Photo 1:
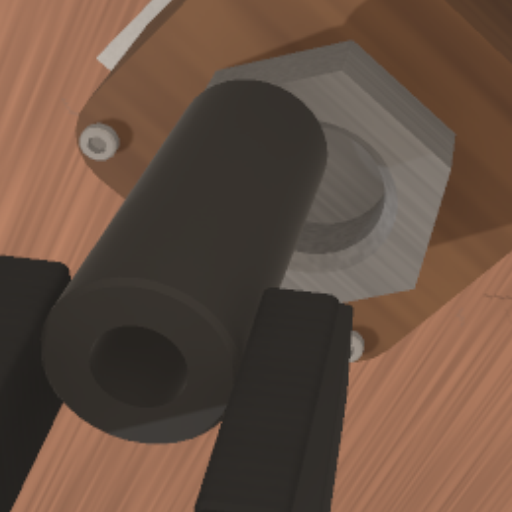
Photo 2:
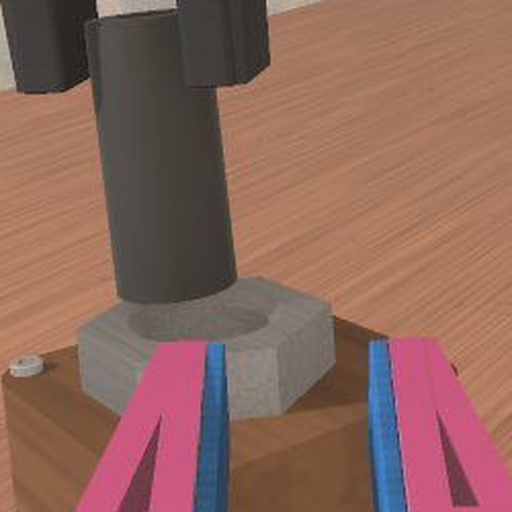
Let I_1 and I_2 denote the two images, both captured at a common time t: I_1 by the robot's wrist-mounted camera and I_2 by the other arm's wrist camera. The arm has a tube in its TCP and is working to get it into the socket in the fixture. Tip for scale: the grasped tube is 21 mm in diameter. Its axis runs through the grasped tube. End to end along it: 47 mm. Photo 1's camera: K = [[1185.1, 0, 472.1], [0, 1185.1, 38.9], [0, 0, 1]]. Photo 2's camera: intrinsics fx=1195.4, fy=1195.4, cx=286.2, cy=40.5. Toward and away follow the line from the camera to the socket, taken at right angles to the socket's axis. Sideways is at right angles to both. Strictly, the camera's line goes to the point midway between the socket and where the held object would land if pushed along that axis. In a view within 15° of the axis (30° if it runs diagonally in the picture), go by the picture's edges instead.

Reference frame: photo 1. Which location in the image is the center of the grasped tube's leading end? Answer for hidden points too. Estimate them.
[252, 148]
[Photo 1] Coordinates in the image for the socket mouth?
[309, 198]
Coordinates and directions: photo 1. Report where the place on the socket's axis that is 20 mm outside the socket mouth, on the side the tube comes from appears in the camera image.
[281, 279]
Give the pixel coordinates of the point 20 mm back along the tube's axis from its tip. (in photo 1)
[212, 225]
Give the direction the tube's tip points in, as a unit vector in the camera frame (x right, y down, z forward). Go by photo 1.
[0.08, -0.39, 0.92]
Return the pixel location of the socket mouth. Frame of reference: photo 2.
[204, 315]
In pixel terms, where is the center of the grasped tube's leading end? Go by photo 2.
[177, 284]
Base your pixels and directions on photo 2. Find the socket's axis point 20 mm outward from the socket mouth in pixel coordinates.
[194, 196]
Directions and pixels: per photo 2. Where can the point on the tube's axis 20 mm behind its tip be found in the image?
[164, 171]
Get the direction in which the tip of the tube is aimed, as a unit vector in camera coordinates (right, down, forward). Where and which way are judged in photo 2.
[0.11, 0.99, 0.10]
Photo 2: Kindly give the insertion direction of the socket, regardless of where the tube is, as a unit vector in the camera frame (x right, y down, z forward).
[0.08, 0.99, 0.11]
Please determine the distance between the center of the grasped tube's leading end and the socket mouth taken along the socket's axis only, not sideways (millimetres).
2.4
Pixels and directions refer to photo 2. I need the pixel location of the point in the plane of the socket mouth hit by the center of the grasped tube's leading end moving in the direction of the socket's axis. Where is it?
[178, 297]
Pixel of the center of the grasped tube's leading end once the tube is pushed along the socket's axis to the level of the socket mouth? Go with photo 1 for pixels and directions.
[256, 139]
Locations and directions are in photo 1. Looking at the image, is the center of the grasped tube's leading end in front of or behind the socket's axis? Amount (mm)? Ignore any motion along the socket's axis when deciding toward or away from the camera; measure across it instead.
6.0 mm in front
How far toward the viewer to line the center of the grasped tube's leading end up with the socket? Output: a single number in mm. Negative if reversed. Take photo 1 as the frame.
-6.0
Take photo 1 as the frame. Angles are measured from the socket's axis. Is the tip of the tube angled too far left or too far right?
Too far right
